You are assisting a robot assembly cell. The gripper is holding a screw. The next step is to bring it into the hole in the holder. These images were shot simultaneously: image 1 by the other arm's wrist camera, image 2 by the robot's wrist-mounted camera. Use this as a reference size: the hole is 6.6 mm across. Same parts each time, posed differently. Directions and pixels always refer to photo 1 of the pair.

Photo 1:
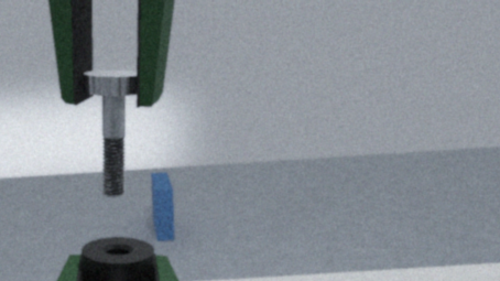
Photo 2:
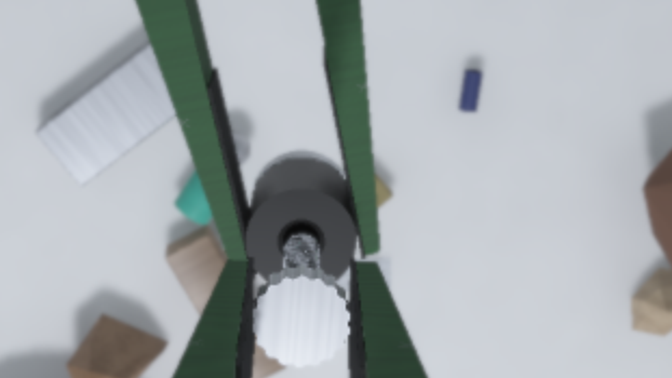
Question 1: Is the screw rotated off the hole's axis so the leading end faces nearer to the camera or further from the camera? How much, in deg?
0°
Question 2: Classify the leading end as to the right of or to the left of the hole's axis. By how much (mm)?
1.1 mm left
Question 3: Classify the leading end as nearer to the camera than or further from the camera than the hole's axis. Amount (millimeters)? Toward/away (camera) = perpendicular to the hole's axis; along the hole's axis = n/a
4.5 mm nearer
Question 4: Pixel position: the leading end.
(113, 194)
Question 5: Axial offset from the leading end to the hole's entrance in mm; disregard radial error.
16.9 mm

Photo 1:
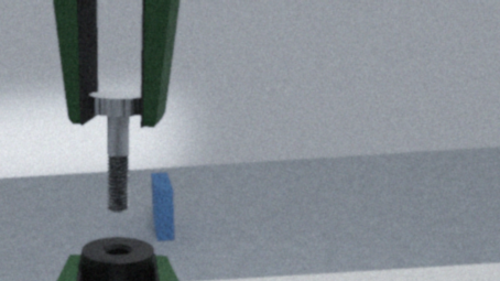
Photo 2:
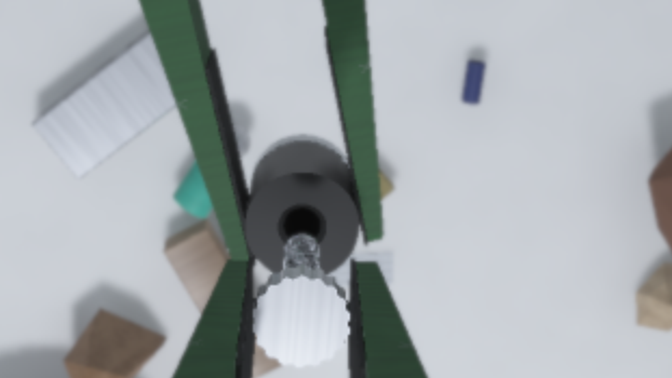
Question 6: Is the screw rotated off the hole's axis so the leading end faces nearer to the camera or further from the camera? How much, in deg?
0°
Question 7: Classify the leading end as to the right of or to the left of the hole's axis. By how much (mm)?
0.0 mm
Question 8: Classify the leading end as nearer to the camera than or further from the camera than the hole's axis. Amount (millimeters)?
0.0 mm
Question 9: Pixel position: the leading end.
(118, 209)
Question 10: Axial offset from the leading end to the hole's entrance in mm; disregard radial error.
11.4 mm

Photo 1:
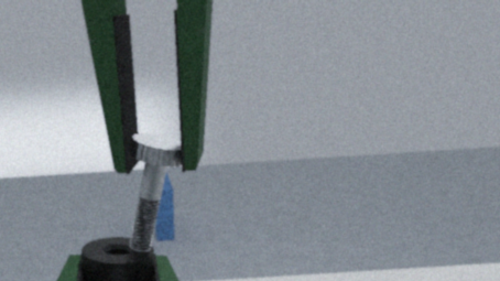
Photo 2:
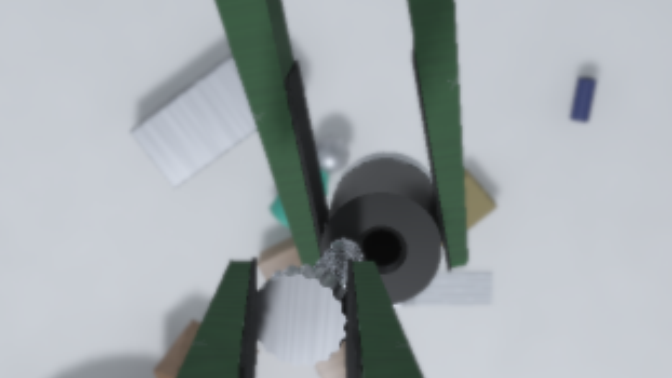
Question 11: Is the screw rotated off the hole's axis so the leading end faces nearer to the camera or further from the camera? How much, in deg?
3° further
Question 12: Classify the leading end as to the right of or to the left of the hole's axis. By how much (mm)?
6.0 mm right
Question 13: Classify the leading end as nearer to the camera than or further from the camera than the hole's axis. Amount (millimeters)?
0.3 mm nearer
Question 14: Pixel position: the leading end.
(139, 248)
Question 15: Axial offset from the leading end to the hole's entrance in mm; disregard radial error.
0.6 mm

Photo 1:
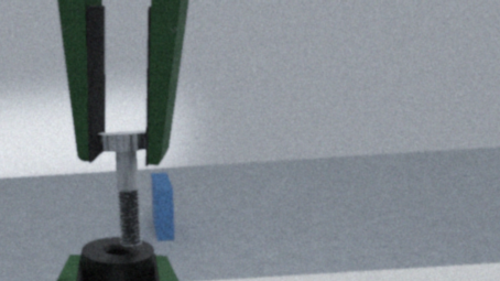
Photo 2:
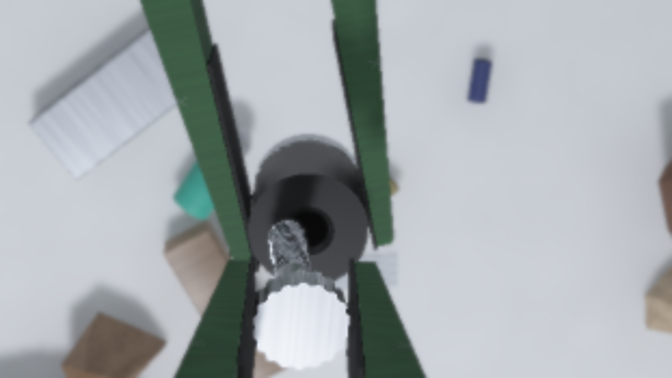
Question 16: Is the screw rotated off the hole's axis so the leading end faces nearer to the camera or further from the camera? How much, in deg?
7° nearer
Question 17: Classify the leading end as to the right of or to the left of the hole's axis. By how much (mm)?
3.6 mm right
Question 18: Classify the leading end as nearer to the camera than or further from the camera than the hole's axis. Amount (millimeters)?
0.6 mm nearer
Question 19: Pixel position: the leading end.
(131, 244)
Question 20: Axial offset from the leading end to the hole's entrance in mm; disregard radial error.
1.8 mm

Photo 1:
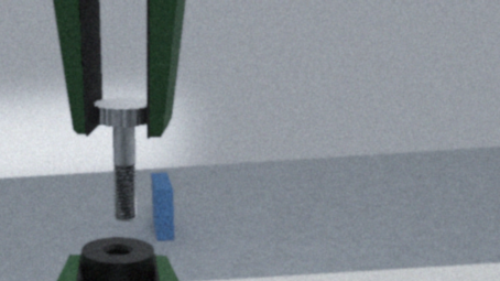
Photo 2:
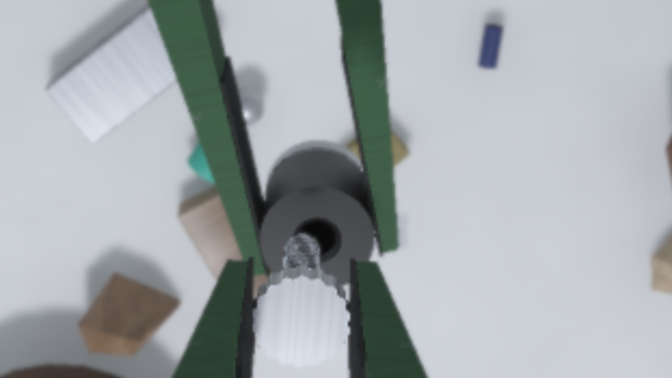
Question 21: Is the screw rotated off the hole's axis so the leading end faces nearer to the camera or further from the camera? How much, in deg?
3° further
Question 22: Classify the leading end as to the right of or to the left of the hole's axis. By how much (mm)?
2.0 mm right
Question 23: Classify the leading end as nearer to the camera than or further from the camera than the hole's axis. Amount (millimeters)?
3.0 mm nearer
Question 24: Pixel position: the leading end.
(125, 217)
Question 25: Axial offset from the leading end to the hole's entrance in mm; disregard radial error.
10.1 mm

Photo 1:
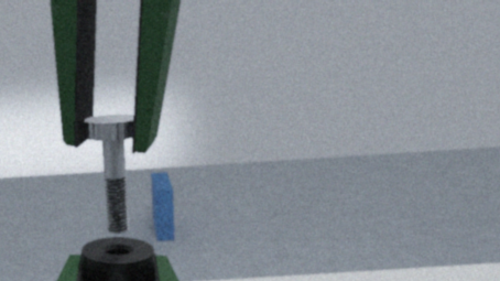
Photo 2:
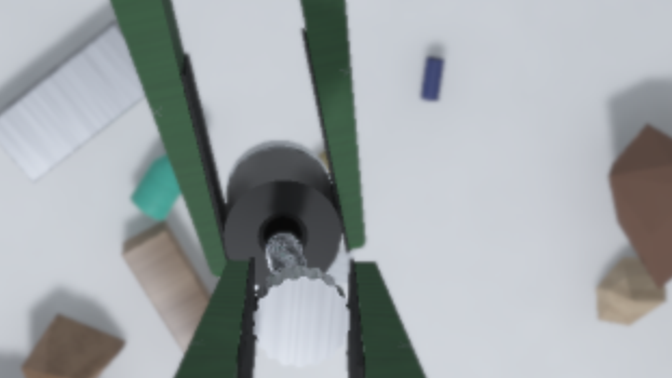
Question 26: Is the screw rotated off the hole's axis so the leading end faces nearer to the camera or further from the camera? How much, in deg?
1° nearer
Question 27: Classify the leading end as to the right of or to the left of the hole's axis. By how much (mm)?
0.1 mm right
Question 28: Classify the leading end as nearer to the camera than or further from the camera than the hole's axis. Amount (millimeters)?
0.1 mm further
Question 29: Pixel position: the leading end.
(118, 230)
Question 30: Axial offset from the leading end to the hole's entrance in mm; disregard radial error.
5.5 mm
